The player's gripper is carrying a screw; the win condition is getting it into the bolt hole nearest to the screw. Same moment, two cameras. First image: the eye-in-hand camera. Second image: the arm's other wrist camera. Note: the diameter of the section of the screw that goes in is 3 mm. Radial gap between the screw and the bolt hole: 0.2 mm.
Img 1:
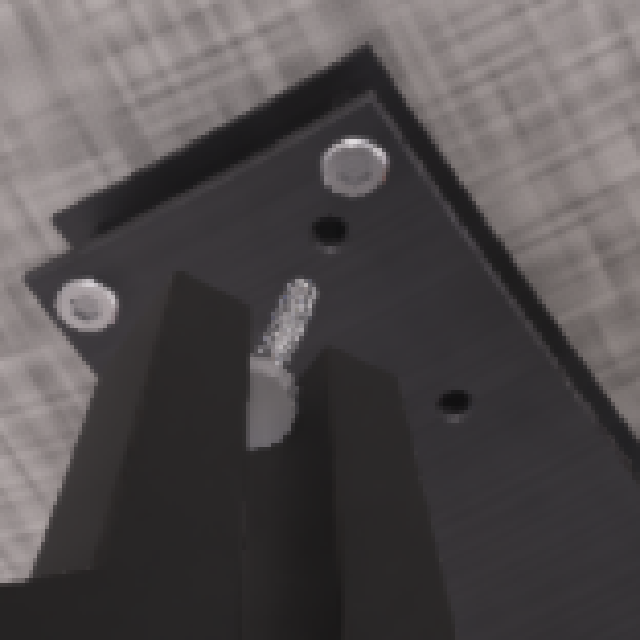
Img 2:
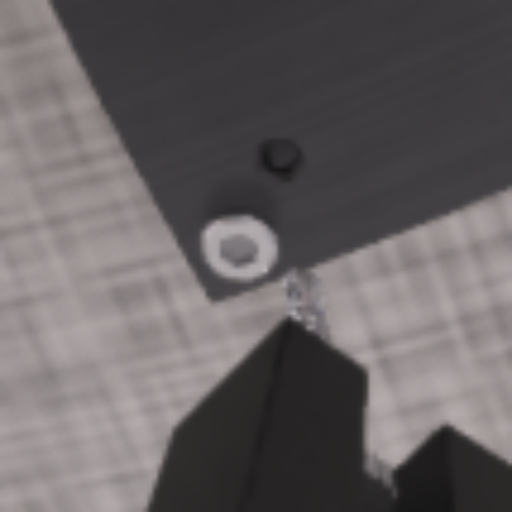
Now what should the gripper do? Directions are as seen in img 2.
Swing the screw's rear end 7° to the left and 8° toward the viewer, pivoting on its tip. Move the screw 2.3 mm to the left and 2.5 mm toward the viewer. Then guide it straight in.
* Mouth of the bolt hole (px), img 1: [330, 235]
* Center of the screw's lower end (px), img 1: [301, 292]
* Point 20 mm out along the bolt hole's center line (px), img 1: [328, 328]
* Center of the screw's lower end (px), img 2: [301, 280]
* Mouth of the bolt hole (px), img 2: [278, 160]
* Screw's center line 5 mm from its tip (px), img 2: [308, 319]
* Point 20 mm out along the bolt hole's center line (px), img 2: [272, 269]
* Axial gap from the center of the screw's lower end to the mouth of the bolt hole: 17.2 mm
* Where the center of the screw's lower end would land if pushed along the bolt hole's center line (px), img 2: [303, 186]
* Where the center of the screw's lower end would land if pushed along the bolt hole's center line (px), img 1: [306, 215]
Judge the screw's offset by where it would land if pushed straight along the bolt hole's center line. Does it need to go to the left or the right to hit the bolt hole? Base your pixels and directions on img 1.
right
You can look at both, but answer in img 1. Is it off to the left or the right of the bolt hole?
left
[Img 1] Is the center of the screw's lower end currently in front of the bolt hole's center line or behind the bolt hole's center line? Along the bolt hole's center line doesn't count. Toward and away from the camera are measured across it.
In front
